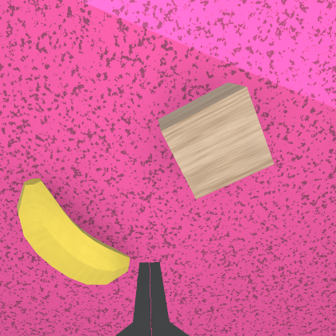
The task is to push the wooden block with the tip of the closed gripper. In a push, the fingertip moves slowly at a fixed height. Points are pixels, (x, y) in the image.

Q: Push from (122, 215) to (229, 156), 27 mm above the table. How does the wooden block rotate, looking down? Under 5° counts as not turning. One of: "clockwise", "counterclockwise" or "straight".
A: counterclockwise

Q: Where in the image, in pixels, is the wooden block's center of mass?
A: (212, 140)

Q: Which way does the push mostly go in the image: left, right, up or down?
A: right
